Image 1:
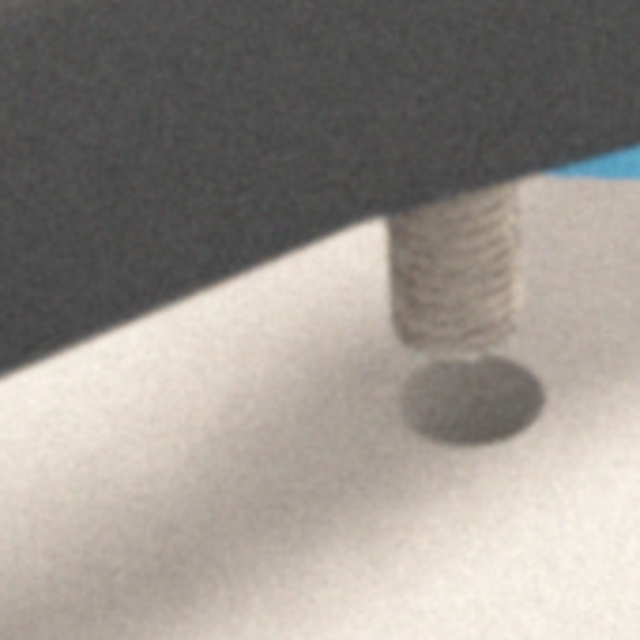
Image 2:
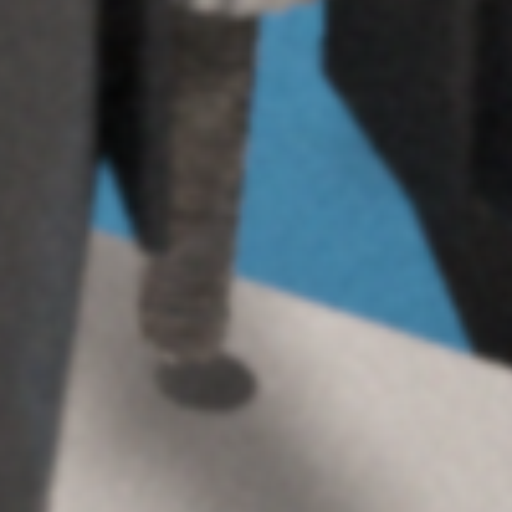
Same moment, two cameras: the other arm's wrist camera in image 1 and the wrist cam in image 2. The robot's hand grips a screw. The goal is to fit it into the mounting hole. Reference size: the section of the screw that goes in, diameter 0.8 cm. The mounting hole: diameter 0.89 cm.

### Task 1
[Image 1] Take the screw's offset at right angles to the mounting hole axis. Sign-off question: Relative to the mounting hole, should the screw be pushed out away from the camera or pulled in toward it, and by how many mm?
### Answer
In toward the camera, 2.2 mm

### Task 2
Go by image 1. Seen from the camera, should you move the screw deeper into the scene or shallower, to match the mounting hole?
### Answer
Shallower

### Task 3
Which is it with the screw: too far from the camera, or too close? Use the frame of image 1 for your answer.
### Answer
Too far from the camera, 2.2 mm.

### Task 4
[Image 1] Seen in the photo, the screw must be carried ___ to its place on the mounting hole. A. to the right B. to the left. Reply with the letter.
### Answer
A

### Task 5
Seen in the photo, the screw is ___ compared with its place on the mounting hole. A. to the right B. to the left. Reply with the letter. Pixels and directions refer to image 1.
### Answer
B
